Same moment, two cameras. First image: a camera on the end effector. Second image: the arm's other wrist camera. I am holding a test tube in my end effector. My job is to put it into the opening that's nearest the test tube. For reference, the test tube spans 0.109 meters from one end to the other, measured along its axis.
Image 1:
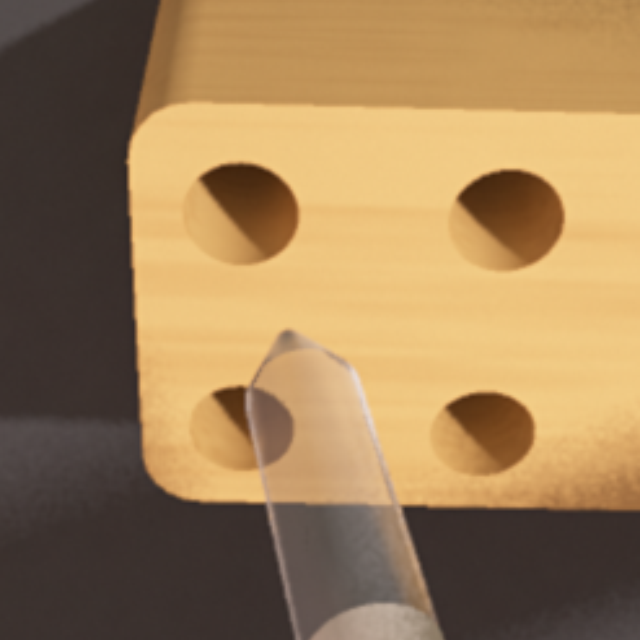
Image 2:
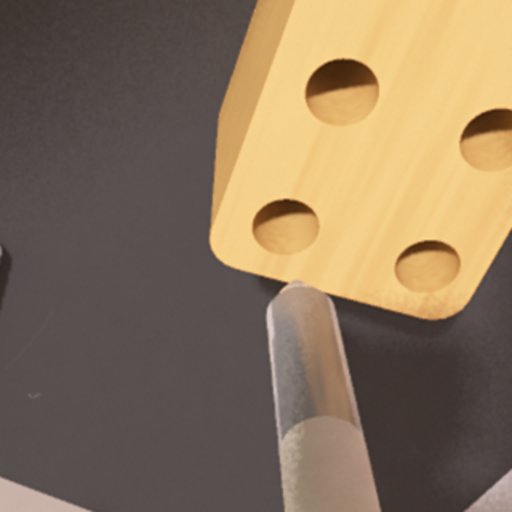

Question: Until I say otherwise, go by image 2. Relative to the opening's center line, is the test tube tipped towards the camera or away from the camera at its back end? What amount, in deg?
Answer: Towards, 9°
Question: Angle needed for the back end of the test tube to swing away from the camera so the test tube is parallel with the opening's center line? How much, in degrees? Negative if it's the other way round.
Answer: +9
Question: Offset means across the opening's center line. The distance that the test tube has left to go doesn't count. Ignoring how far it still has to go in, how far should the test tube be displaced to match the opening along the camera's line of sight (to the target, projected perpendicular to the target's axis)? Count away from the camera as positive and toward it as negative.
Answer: +6.9 mm
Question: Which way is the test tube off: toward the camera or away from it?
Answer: Toward the camera, 6.9 mm.
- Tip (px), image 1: x=288, y=340
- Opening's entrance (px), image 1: x=241, y=214
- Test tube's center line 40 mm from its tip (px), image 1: x=346, y=556
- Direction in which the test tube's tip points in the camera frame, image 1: [-0.16, -0.59, 0.79]
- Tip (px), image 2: x=296, y=286
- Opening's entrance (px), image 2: x=285, y=227
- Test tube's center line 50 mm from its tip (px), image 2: x=319, y=434
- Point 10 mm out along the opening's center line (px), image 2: x=286, y=251
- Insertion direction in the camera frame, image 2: [0.00, -0.60, 0.80]
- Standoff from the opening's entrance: 32.2 mm
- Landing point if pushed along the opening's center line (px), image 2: x=292, y=202
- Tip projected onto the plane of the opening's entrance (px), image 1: x=292, y=210
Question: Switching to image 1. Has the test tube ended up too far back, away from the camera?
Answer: No
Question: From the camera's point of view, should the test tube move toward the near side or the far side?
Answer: Toward the far side.
